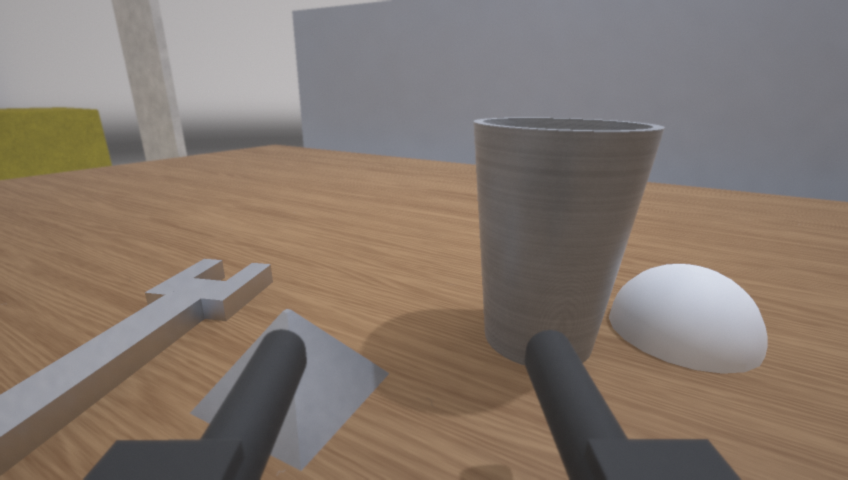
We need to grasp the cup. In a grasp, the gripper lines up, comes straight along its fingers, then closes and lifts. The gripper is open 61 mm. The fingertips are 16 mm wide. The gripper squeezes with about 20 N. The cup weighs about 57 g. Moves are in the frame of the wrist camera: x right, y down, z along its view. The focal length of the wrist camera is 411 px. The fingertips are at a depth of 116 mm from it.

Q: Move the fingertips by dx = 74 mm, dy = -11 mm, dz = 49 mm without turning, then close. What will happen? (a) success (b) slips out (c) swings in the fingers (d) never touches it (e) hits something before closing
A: e

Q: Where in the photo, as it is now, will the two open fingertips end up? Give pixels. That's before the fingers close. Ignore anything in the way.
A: [528, 290] and [679, 291]

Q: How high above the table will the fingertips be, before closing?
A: 31 mm

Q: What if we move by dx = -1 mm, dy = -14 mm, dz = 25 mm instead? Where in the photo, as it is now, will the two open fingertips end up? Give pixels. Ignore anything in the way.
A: [326, 291] and [504, 292]

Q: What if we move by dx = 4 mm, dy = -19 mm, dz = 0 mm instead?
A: [321, 285] and [538, 286]

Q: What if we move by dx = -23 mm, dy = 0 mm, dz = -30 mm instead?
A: [155, 390] and [448, 390]

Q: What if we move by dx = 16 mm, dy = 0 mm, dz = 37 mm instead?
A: [378, 324] and [542, 325]

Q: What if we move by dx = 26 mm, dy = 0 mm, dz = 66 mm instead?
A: [408, 310] and [546, 311]

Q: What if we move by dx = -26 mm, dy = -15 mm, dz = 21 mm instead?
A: [246, 290] and [430, 291]

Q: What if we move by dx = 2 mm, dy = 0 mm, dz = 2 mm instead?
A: [315, 349] and [527, 349]

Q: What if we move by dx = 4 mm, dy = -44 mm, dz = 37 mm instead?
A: [345, 205] and [510, 206]
